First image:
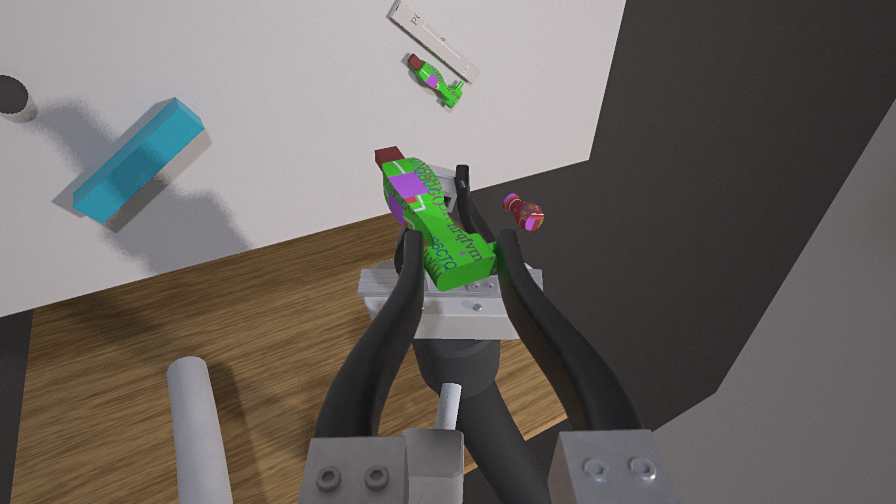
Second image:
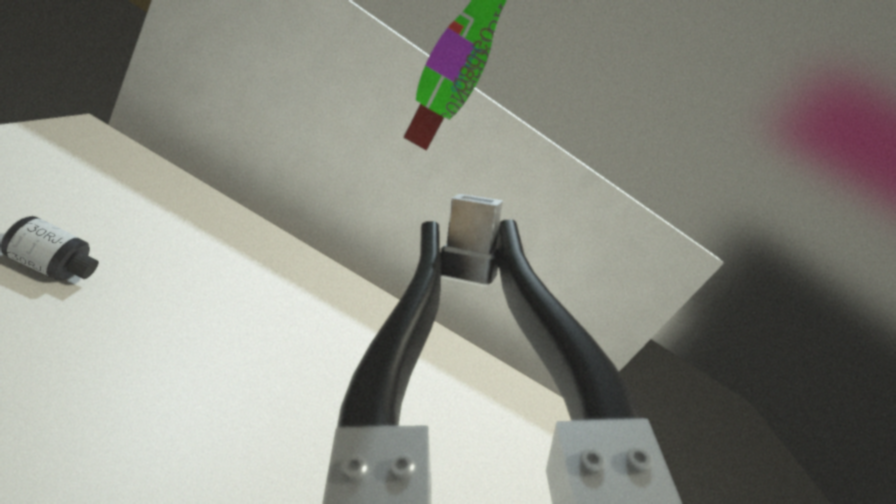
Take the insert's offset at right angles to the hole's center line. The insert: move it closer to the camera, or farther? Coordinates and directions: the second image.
Closer
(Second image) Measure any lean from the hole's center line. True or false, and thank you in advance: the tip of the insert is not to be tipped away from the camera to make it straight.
True
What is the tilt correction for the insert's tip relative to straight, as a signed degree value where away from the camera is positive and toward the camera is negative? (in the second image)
-13.3°
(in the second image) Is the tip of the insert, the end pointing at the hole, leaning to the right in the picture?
No
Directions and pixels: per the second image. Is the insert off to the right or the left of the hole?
It's off to the left.
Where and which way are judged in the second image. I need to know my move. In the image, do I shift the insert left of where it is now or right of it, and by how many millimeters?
Right of it, 20.9 mm
